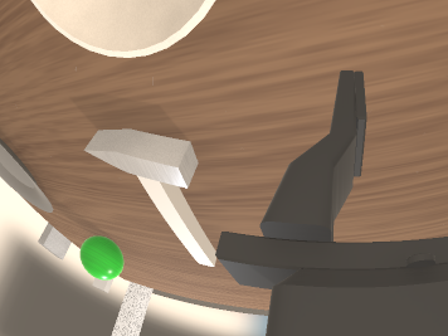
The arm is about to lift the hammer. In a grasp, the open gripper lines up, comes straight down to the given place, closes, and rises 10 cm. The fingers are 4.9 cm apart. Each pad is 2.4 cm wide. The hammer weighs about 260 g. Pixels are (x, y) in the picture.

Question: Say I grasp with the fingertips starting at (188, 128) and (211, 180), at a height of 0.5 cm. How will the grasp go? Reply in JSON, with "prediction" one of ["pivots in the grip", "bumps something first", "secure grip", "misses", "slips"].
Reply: {"prediction": "secure grip"}
